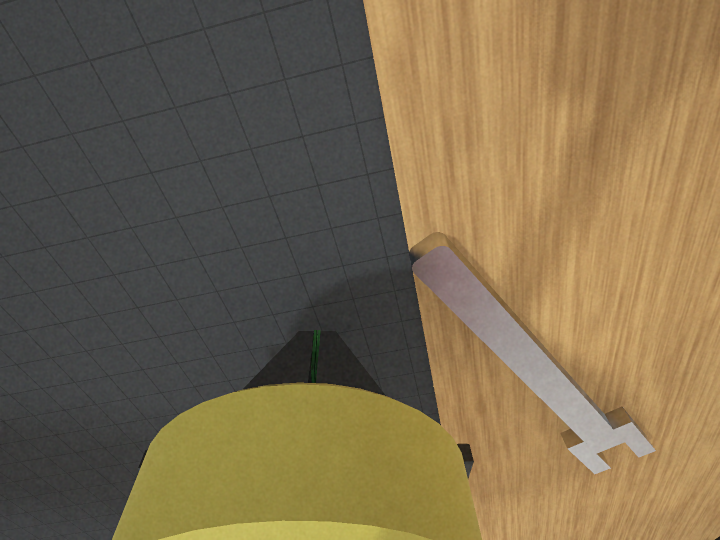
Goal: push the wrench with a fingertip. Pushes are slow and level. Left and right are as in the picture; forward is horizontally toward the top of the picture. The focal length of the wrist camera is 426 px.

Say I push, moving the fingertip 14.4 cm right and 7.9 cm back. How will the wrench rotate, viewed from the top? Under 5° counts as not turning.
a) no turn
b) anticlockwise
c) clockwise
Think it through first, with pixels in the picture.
The push goes from (318, 342) to (629, 452).
In the picture, it goes mostly right.
The center of mass is at (552, 383).
The push's line passes below the center of mass.
Pushing right, below the center of mass, turns it counterclockwise.
Answer: b

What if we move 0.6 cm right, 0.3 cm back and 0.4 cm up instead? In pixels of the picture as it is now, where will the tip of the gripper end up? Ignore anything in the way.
(334, 357)
